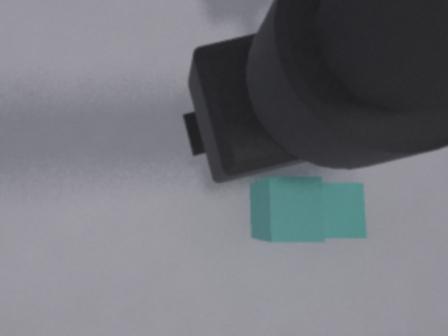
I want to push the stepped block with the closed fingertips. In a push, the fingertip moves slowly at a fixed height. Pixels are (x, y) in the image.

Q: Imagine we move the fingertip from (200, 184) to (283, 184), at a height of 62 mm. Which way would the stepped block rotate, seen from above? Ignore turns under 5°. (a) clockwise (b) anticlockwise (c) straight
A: a
